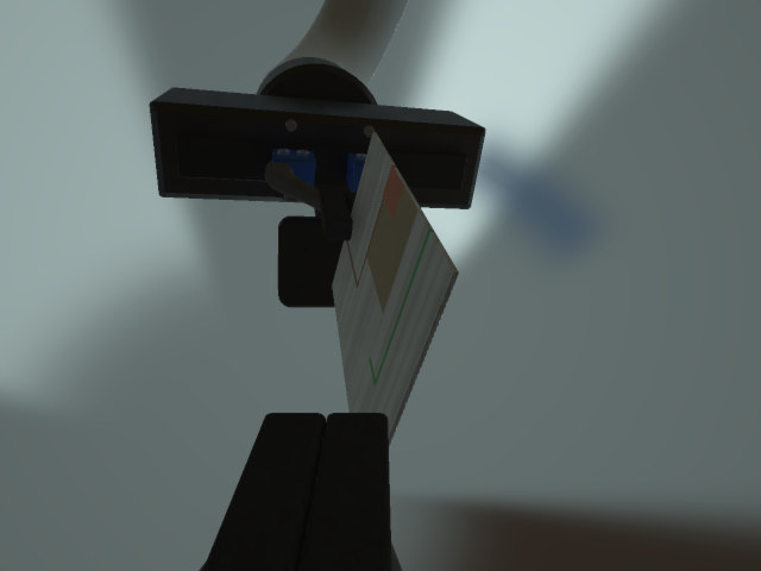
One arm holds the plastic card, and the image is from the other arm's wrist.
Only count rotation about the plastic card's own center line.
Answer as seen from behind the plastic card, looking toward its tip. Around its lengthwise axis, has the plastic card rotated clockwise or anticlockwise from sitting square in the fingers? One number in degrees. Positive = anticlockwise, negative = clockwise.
9.3
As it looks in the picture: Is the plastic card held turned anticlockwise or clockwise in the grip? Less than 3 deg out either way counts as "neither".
Clockwise
